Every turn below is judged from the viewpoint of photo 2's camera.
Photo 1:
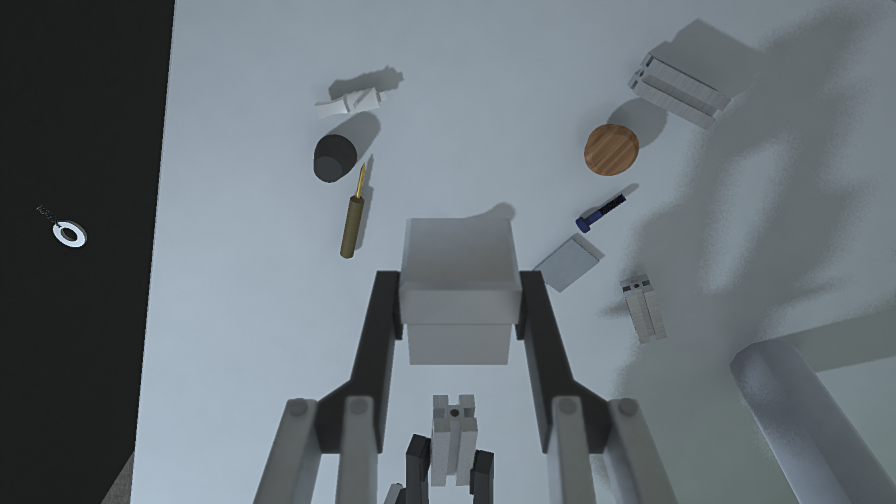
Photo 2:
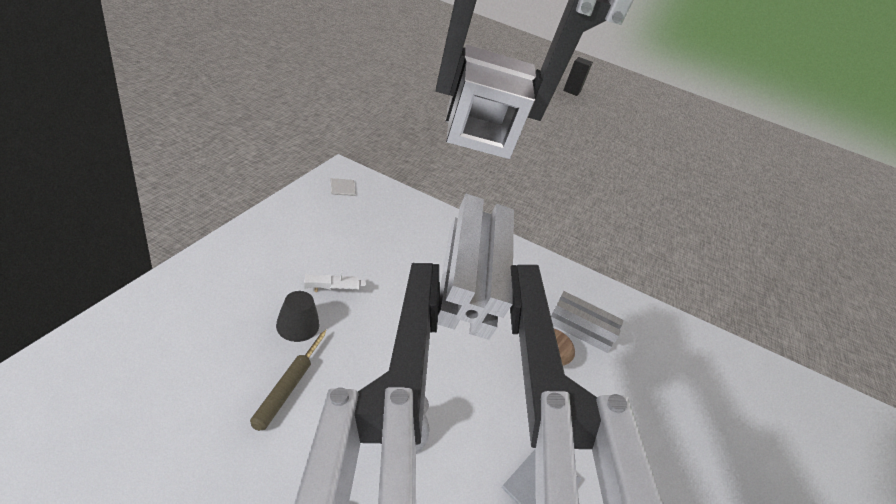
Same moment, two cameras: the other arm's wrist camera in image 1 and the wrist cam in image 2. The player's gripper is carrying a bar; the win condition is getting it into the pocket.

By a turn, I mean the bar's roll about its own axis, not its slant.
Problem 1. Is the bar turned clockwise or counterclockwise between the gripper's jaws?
Clockwise
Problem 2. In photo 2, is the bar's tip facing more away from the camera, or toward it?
Away
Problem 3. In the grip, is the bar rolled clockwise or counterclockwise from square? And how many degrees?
Clockwise, 19°
